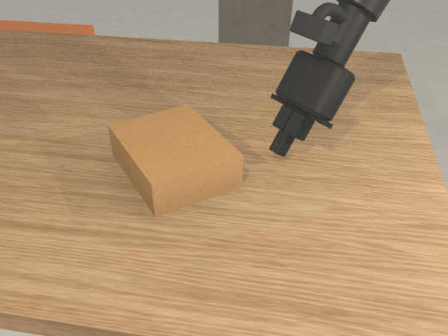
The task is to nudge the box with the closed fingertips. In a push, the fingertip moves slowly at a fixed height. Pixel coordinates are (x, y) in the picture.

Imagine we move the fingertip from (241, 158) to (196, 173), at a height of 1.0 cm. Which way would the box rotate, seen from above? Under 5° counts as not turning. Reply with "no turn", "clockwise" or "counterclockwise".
clockwise
